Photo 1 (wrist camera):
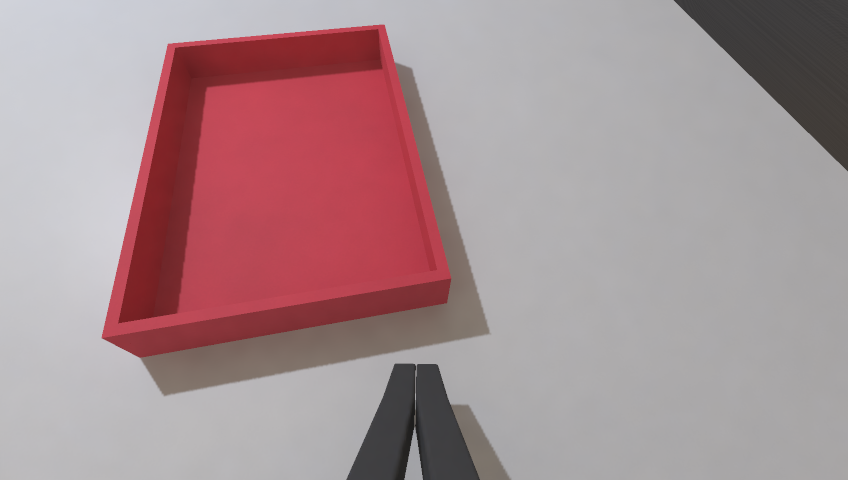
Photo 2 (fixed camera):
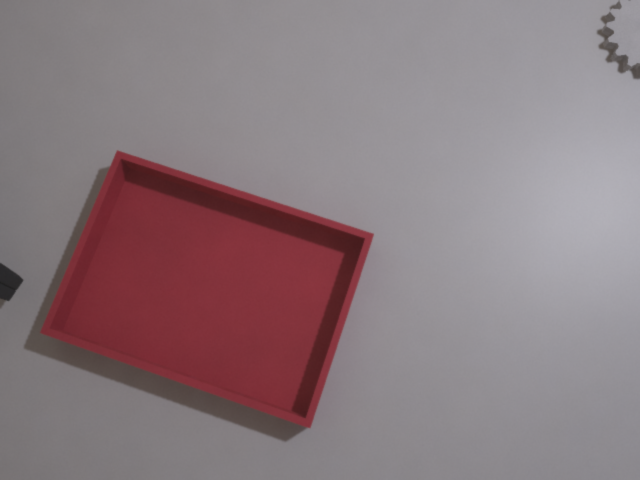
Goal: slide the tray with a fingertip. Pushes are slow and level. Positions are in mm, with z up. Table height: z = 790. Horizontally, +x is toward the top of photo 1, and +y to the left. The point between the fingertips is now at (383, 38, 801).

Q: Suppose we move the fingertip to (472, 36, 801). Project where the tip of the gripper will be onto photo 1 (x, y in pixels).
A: (421, 168)

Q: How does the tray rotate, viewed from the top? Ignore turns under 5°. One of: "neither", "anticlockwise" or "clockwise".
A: anticlockwise
